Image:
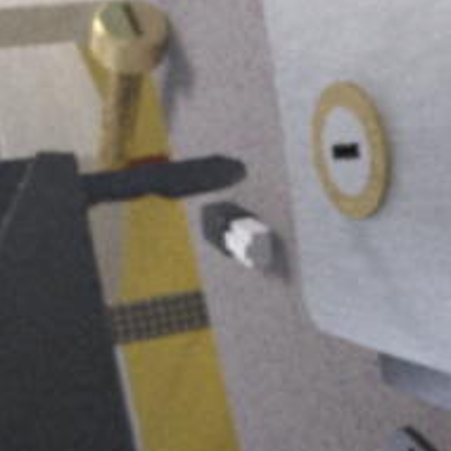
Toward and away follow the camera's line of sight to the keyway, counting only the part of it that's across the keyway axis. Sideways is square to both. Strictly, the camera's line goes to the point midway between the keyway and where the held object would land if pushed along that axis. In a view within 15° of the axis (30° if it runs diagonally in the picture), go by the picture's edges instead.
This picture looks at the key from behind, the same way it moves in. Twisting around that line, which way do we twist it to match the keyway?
Counterclockwise.

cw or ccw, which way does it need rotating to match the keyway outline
ccw

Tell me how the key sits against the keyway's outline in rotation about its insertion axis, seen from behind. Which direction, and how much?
Clockwise, 33 degrees

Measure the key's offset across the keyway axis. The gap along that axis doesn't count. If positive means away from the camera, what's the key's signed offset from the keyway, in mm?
+14.5 mm

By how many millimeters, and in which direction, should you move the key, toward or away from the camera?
14.5 mm toward the camera

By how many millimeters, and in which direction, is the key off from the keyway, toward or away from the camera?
14.5 mm away from the camera
